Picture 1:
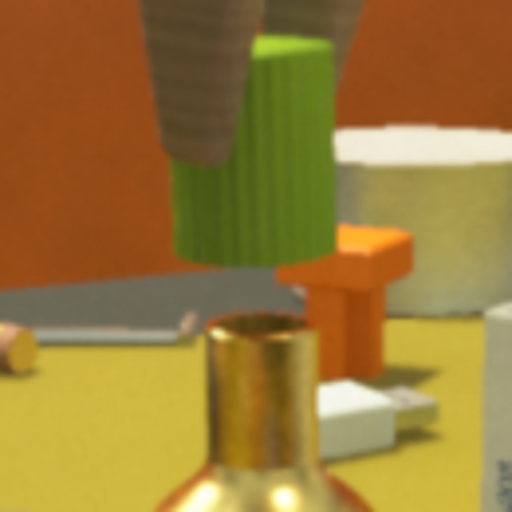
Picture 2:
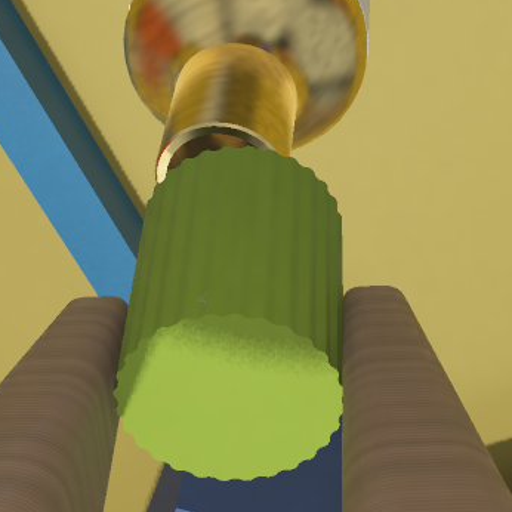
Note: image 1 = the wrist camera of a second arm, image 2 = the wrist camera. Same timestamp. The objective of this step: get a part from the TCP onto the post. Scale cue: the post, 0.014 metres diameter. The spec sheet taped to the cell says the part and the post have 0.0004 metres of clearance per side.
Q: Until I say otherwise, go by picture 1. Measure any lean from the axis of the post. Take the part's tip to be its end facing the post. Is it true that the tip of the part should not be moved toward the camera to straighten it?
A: No
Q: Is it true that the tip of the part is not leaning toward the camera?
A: Yes
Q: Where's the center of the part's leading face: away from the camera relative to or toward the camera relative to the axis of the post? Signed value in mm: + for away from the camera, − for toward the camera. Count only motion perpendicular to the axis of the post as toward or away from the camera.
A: -3.7
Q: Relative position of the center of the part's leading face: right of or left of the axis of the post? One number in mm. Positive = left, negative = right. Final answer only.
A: 0.5
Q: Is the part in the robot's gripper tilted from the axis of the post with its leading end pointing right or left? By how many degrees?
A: Right, 1°
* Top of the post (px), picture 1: (261,324)
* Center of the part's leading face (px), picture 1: (256,249)
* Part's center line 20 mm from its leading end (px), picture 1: (250,81)
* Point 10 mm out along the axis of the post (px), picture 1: (260,243)
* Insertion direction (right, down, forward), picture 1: [0.00, 0.98, 0.20]
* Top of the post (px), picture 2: (220,179)
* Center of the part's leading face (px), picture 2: (243,227)
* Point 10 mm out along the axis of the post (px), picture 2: (209,237)
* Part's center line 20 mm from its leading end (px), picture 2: (232,368)
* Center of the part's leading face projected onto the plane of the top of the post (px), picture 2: (252,168)
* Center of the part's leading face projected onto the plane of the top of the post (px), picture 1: (257,331)
